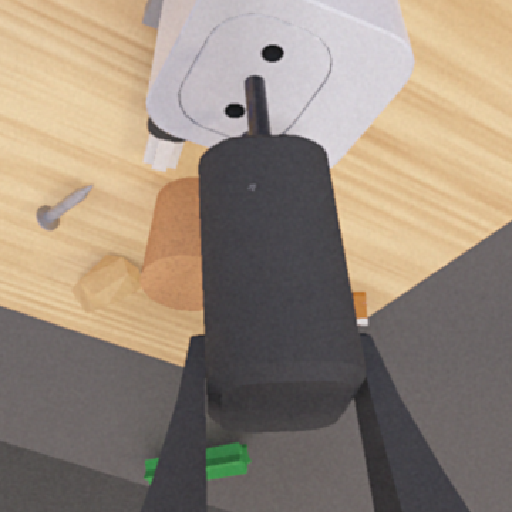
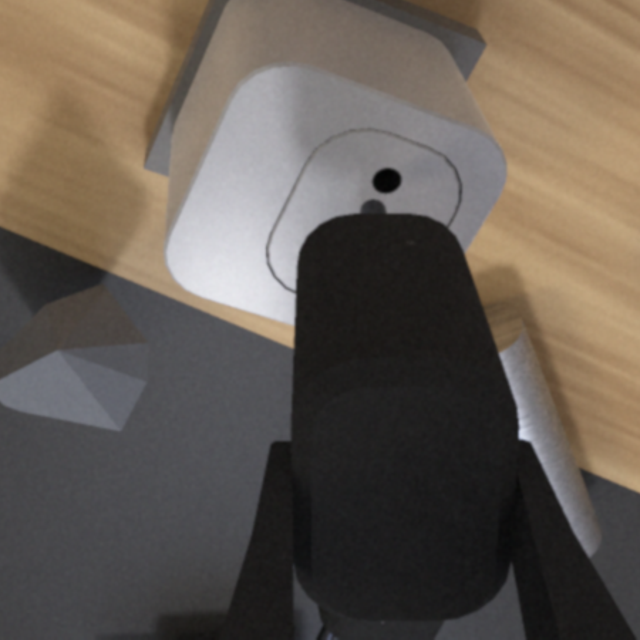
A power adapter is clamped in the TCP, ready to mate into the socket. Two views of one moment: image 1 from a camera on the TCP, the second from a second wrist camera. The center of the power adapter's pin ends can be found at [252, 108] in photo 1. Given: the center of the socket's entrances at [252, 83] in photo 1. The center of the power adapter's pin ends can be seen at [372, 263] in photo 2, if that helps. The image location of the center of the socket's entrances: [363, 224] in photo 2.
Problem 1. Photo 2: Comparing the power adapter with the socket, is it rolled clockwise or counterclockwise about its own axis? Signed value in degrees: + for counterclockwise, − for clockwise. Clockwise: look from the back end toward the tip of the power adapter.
24.4

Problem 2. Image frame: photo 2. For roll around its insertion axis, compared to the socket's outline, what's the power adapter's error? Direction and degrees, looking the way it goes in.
Counterclockwise 24.4°

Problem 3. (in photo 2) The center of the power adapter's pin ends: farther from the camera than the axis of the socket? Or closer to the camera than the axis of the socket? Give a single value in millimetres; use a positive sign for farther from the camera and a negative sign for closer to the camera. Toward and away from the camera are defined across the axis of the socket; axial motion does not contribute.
1

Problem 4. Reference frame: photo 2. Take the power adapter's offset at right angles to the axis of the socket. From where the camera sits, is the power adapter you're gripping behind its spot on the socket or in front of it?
Behind

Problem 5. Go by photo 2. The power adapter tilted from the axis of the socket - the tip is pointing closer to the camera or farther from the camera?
farther

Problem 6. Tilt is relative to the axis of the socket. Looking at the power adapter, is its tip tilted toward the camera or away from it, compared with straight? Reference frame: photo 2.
away

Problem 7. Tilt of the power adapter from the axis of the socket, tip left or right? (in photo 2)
right

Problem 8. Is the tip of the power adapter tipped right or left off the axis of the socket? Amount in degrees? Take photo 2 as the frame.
right, 2.7°
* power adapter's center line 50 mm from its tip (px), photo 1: [275, 338]
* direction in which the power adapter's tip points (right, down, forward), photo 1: [-0.04, -0.80, 0.61]
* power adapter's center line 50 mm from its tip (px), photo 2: [396, 443]
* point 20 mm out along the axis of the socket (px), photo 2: [380, 293]
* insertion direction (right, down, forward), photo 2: [-0.06, -0.46, 0.89]
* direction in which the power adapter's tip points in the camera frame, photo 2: [0.03, -0.30, 0.95]
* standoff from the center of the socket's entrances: 10 mm
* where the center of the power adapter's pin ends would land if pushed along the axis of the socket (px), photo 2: [364, 230]
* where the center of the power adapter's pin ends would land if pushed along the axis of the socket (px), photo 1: [252, 79]

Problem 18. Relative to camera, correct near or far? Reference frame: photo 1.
Far

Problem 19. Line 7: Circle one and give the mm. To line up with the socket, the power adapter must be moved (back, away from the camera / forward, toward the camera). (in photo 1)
Back, away from the camera, 1 mm

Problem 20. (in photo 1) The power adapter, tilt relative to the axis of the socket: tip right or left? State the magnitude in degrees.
left, 4.7°

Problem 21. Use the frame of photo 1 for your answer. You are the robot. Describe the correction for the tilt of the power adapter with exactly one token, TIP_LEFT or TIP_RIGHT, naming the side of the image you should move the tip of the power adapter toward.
TIP_RIGHT
